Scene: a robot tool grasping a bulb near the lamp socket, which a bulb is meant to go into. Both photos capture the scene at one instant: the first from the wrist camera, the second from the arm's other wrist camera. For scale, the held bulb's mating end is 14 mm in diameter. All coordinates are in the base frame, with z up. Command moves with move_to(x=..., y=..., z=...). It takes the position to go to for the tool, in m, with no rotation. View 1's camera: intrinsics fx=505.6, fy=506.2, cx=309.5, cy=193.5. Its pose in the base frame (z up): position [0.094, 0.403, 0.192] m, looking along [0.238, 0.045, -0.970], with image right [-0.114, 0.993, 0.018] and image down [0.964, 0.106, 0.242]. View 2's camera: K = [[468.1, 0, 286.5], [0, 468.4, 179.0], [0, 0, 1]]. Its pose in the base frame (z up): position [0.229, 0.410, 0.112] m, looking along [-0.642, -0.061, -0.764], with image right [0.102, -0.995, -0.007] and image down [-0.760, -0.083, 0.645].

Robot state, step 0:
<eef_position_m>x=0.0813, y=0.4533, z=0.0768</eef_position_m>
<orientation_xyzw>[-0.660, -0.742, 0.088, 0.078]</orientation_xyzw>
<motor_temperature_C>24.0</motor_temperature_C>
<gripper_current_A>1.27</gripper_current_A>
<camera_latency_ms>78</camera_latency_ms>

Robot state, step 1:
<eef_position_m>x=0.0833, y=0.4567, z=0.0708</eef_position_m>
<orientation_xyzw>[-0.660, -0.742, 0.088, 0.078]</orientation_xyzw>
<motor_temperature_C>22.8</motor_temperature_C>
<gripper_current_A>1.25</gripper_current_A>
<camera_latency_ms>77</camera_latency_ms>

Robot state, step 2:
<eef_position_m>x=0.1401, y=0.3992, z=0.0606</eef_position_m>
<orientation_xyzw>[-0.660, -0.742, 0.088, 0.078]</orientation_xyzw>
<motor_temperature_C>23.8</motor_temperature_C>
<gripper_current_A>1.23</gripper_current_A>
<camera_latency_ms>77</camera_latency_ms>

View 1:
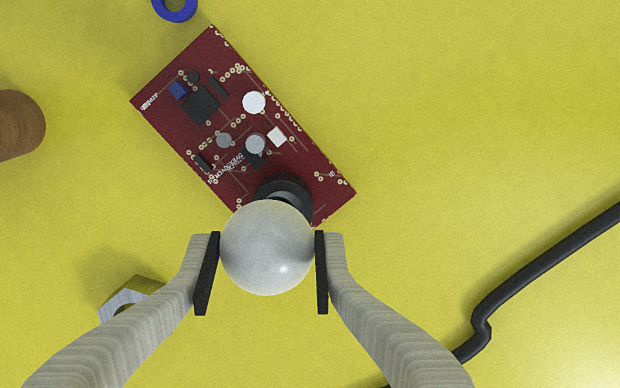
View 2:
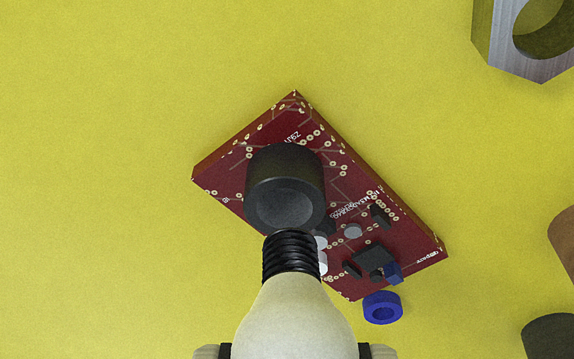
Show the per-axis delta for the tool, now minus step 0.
x=0.0588, y=-0.0541, z=-0.0162
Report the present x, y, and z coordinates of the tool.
x=0.1401, y=0.3992, z=0.0606
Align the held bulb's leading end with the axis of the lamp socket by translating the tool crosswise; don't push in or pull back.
move_to(x=0.1418, y=0.4008, z=0.0606)
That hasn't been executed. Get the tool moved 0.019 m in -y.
move_to(x=0.1401, y=0.3802, z=0.0606)
